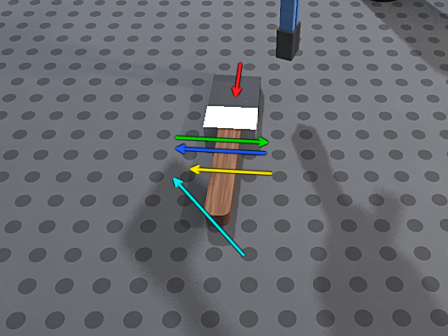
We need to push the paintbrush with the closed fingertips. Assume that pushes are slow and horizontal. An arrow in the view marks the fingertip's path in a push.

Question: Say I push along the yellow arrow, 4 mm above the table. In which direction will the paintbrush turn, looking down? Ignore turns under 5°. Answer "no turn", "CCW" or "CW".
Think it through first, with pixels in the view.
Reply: The push goes from (271, 173) to (191, 169).
In the view, it goes mostly left.
The center of mass is at (230, 130).
The push's line passes below the center of mass.
Pushing left, below the center of mass, turns it clockwise.
Answer: CW
